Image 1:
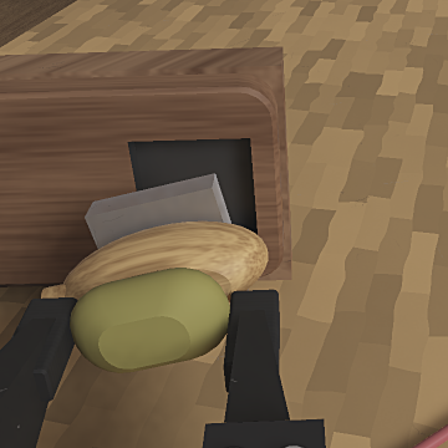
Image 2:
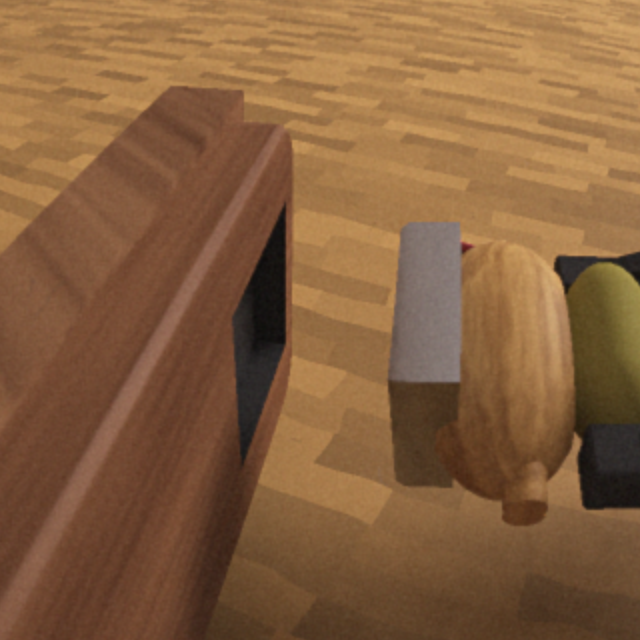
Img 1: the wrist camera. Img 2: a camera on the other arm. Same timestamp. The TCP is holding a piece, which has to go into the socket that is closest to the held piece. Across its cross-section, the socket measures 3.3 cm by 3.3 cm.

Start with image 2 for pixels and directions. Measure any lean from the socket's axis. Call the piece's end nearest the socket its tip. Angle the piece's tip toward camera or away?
toward

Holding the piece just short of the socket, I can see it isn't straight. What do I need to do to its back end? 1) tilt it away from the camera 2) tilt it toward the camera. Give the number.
1

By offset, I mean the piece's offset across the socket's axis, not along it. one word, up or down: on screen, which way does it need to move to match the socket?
up

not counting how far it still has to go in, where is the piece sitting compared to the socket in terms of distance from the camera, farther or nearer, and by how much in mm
nearer, 2 mm

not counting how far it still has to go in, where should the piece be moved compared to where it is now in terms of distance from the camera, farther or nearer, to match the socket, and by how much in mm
farther, 2 mm

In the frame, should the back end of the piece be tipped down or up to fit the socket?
down

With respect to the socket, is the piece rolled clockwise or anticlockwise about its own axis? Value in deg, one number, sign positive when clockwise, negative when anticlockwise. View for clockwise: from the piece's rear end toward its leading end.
-12

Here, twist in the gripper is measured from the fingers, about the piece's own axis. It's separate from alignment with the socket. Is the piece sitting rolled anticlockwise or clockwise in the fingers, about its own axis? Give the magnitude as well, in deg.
Anticlockwise, 12 degrees
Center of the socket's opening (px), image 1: x=195, y=191
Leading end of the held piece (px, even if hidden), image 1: x=174, y=238
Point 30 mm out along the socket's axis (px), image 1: x=180, y=258
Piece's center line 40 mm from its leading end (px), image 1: x=145, y=339
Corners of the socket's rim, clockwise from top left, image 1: x=127, y=141, x=250, y=138, x=258, y=237, x=145, y=240
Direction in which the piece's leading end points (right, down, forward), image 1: [-0.02, -0.41, 0.91]
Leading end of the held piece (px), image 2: x=399, y=357
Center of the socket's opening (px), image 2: x=263, y=333
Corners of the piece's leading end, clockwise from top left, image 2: x=400, y=228, x=407, y=341, x=395, y=479, x=387, y=379
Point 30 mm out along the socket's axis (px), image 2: x=443, y=357
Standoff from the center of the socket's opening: 23 mm
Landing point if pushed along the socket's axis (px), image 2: x=260, y=338
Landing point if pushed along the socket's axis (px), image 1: x=186, y=188
